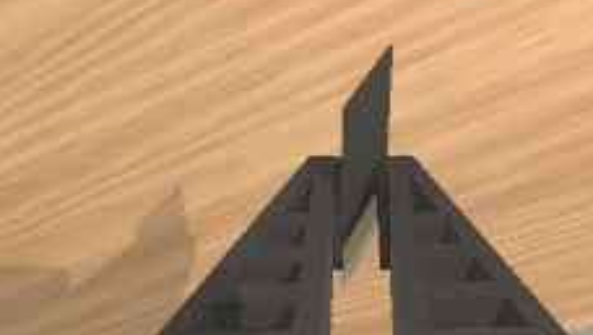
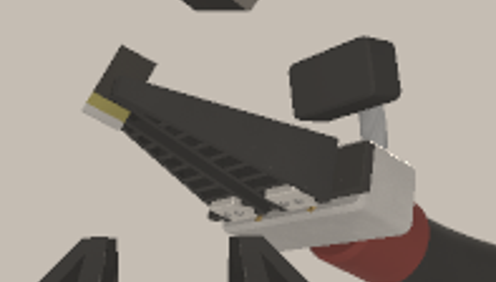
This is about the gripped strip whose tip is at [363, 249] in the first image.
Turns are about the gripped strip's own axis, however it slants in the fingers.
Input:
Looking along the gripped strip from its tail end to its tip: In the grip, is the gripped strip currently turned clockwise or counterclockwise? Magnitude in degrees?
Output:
25° clockwise
